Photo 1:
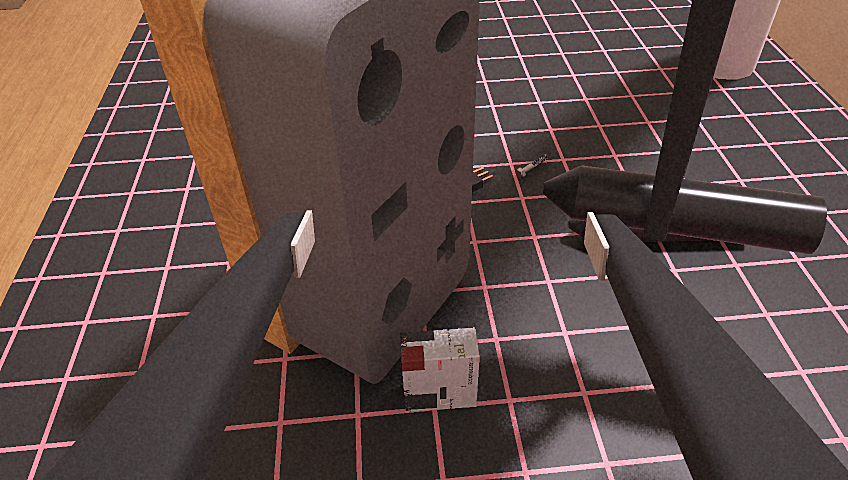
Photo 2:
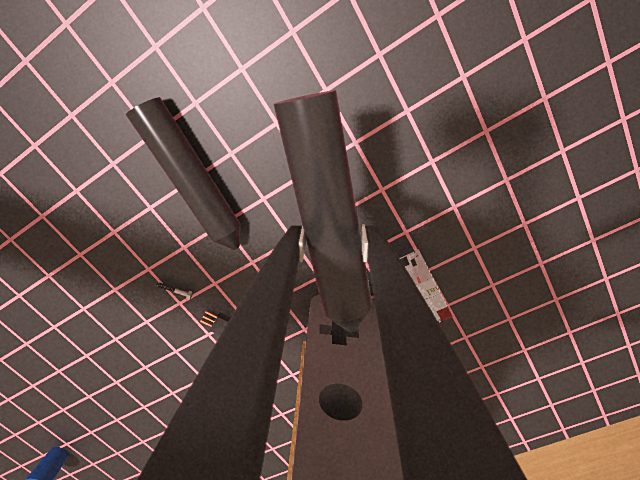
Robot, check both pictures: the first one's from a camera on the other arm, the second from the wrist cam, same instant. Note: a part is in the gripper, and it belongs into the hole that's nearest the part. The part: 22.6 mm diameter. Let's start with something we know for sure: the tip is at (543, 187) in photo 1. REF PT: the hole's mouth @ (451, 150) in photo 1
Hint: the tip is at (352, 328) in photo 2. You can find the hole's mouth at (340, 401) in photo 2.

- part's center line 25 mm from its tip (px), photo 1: (604, 196)
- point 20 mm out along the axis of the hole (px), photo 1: (491, 164)
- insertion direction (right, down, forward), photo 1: [-0.84, -0.36, 0.40]
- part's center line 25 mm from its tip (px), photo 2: (343, 284)
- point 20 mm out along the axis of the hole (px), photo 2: (346, 372)
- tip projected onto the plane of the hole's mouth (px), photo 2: (339, 396)
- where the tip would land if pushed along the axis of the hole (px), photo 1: (452, 154)

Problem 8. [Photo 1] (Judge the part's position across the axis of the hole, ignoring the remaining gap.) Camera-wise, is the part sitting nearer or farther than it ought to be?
farther

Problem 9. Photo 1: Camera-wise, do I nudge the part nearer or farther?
nearer

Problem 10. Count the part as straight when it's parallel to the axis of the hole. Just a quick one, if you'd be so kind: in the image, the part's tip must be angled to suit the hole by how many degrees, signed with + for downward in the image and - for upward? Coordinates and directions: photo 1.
-12.0°

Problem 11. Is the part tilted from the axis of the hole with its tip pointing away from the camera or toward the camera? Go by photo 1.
toward

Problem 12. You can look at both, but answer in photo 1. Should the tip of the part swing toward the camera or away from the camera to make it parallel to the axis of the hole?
away

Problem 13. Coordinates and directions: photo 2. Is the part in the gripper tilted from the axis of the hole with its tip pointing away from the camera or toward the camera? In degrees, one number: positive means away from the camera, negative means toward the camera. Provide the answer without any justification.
+3.7

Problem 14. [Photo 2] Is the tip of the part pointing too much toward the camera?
No
